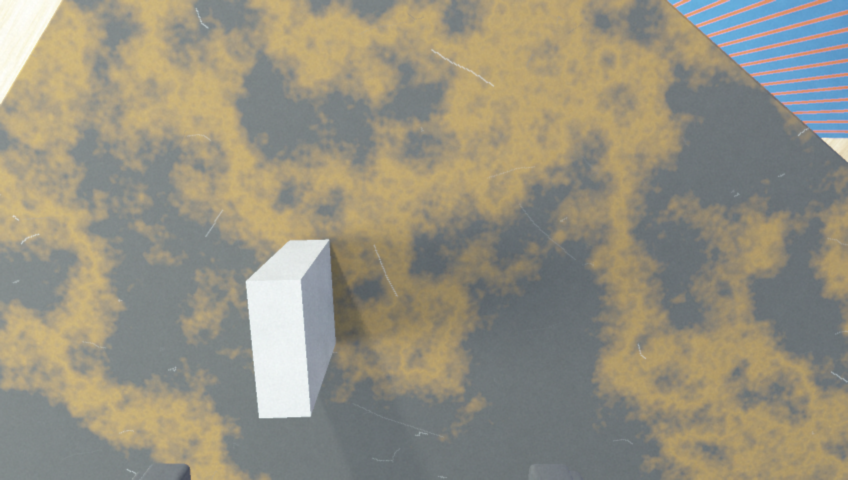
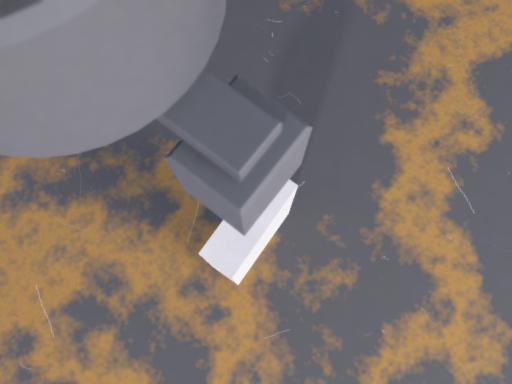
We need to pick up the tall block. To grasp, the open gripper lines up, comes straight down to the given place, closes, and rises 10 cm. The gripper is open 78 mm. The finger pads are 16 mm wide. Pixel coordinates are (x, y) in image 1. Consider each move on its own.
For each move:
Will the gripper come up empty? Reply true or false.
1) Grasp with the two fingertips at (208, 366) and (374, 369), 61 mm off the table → false
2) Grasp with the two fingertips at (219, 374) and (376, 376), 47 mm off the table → false
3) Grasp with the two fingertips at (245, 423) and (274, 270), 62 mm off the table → true
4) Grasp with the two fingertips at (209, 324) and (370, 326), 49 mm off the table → false
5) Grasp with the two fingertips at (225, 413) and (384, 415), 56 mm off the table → true
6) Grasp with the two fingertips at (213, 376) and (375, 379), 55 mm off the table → false
